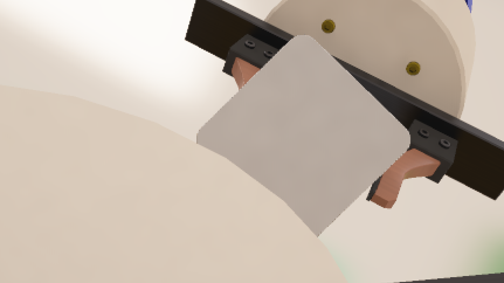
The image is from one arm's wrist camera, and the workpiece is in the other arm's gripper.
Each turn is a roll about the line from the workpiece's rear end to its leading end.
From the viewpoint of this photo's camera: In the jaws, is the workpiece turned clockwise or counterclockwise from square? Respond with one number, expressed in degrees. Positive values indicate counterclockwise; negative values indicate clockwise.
-17

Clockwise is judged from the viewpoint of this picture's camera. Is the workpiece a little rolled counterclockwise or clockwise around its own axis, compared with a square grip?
Clockwise

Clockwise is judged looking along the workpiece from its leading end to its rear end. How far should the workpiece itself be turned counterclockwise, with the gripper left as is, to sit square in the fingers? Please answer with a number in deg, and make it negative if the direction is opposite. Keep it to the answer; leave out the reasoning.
17

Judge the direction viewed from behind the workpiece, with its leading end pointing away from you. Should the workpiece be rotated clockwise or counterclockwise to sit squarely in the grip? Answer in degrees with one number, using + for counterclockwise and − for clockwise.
-17
